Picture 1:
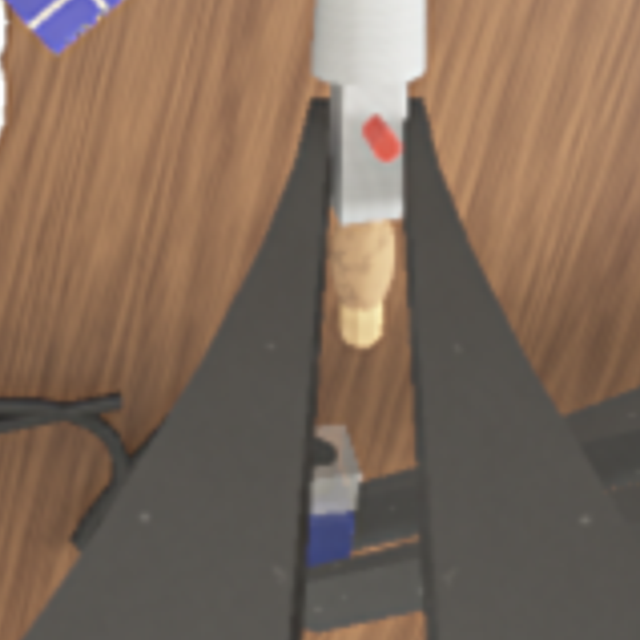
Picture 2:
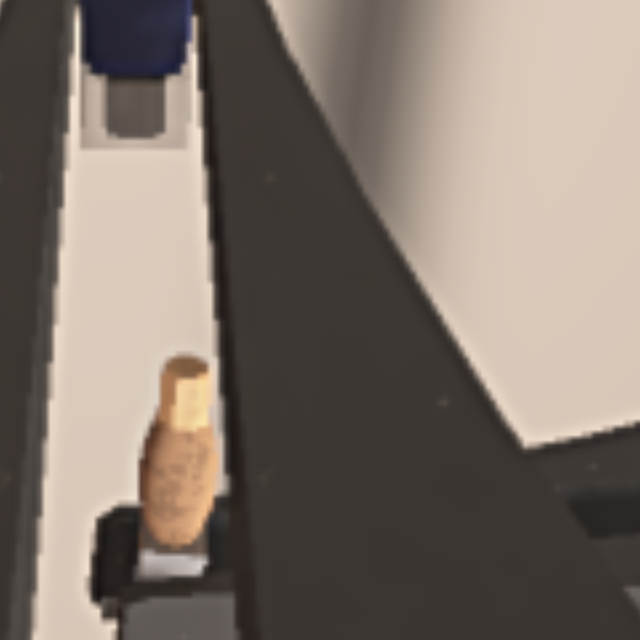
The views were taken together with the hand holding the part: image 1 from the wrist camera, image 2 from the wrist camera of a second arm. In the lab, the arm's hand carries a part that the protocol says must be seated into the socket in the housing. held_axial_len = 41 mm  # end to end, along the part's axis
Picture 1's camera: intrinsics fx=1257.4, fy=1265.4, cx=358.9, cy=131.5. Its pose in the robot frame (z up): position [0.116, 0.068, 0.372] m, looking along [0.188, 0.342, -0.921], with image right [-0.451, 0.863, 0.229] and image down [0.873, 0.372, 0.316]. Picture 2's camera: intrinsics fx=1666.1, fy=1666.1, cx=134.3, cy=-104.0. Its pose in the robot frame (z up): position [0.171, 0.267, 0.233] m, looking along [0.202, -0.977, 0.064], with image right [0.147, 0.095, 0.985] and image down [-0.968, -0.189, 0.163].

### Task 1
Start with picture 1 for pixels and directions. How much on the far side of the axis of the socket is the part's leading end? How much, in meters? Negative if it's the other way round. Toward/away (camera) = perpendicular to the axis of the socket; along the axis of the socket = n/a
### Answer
-0.0035

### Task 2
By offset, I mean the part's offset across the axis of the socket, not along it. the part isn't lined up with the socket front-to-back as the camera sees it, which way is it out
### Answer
forward, toward the camera

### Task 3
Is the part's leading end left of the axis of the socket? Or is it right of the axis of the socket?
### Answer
Right

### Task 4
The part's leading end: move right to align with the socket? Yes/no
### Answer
No

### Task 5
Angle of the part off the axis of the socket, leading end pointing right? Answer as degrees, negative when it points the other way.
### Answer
4

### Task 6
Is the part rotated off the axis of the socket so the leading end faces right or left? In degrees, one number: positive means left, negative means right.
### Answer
-4

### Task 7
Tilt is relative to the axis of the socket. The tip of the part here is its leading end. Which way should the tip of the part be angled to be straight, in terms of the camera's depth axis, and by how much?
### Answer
Away from the camera, 3°

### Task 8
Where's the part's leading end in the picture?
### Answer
[360, 337]

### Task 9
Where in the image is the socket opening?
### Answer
[317, 452]

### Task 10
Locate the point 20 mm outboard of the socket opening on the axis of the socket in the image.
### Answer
[329, 316]

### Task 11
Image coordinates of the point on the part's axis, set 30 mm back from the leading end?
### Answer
[367, 83]

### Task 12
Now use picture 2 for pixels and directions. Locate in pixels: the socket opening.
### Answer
[134, 128]

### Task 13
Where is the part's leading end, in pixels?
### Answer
[187, 366]

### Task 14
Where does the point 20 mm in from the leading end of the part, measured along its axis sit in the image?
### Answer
[169, 569]

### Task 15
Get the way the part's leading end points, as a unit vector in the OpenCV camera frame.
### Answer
[0.07, -0.96, -0.28]

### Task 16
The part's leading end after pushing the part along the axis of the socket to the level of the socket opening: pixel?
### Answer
[189, 140]

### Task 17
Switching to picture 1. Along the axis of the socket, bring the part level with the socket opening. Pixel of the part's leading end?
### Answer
[346, 475]
